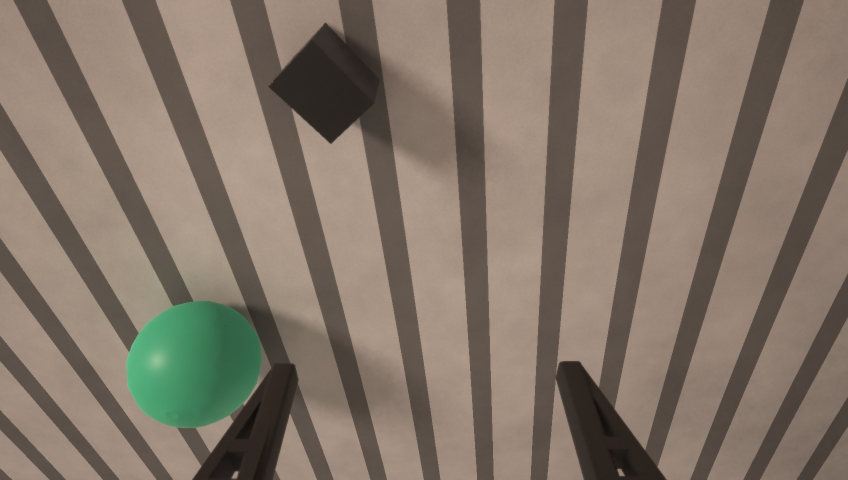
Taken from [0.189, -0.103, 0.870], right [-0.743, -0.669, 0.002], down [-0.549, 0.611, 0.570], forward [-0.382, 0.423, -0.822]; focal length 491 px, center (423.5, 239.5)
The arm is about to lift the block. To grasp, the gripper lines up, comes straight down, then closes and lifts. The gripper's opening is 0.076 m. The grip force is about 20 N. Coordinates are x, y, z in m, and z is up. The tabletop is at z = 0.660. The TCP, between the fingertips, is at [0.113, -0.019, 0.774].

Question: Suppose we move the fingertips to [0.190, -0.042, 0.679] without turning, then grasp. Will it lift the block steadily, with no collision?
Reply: No

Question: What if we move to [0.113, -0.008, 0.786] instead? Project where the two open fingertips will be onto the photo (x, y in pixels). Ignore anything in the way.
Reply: [265, 425] and [534, 423]

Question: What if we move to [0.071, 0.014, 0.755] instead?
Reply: [350, 425] and [547, 423]
